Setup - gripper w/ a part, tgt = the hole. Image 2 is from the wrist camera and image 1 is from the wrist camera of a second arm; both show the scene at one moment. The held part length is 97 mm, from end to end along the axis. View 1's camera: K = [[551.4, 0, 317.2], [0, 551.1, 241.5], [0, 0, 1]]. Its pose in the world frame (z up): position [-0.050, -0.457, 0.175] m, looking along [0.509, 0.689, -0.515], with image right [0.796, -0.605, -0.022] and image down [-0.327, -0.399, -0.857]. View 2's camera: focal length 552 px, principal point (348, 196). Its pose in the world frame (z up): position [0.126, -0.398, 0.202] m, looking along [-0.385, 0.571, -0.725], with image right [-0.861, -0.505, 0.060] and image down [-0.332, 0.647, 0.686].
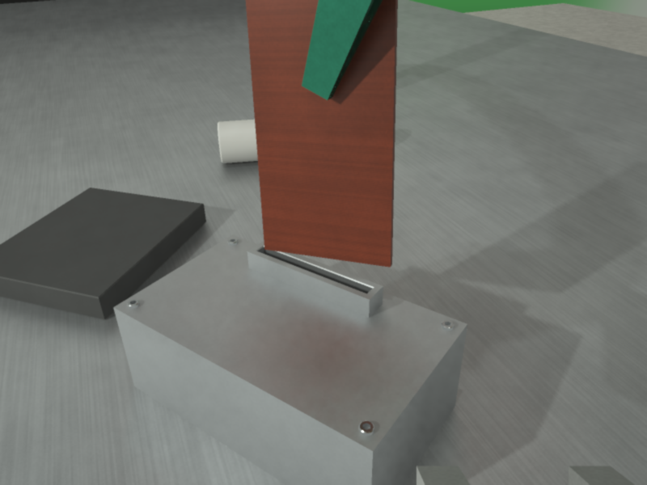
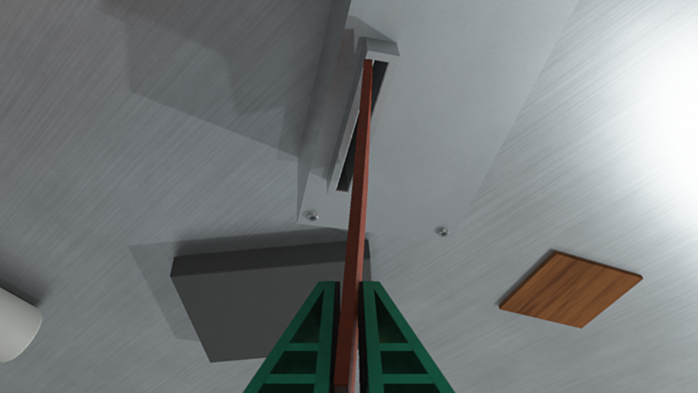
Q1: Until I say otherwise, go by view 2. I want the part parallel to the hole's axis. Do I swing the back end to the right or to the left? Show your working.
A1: Tip at (366, 129)
50 mm back along its center line: (356, 254)
If it were straight, that would be at (382, 246)
The difference has a component of 26.8 px to the left
At about 3.89 px/mm, that's 26.8 / 3.89 = 6.9 mm
Its back end leans asin(6.9 / 50) = 8° that way, so its tip points to the right
Answer: right
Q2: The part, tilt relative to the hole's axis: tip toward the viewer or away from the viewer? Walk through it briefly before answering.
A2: Tip at (366, 129)
50 mm back along its center line: (356, 254)
If it were straight, that would be at (382, 246)
The difference has a component of 6.3 px away from the viewer
At about 2.55 px/mm, that's 6.3 / 2.55 = 2.5 mm
Its back end leans asin(2.5 / 50) = 3° that way, so its tip points toward the viewer
Answer: toward
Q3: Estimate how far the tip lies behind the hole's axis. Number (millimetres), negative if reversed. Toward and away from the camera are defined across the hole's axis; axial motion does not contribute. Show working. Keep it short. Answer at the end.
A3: View 2: tip at (366, 129), hole at (359, 132)
View 1: tip at (325, 257), hole at (311, 267)
Let g be the gap along the axis, d the offset away from view 2's camera, and s the offset to the right in view 2
s ≈ 2.2 mm
In view 2 it looks -0.7 mm out along the axis: 0.6 g + 0.8 d - 0.01 s = -0.7
In view 1 it looks 5.7 mm across the axis (right is positive): -0.96 d - 0.29 s = 5.7
Solving: g = 7.7 mm, d = -6.6 mm
Answer: -6.6
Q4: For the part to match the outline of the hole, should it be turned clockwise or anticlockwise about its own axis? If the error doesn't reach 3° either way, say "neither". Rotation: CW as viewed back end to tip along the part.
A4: clockwise
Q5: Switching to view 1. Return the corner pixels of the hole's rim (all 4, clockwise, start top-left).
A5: (256, 250), (263, 246), (372, 287), (366, 293)
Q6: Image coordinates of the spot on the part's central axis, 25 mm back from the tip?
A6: (324, 195)
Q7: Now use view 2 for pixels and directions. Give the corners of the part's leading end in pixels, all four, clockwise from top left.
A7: (364, 58), (372, 58), (368, 186), (361, 186)
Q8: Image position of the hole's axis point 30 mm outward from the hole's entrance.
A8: (367, 192)
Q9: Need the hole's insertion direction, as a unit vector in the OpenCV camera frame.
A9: [-0.06, -0.69, 0.72]
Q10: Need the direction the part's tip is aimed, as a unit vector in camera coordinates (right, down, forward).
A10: [0.07, -0.73, 0.68]
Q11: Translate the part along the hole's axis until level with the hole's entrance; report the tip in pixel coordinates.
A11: (364, 115)
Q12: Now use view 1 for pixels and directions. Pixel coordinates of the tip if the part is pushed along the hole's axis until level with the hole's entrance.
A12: (326, 273)
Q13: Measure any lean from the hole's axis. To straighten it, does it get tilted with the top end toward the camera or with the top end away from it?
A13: Top toward
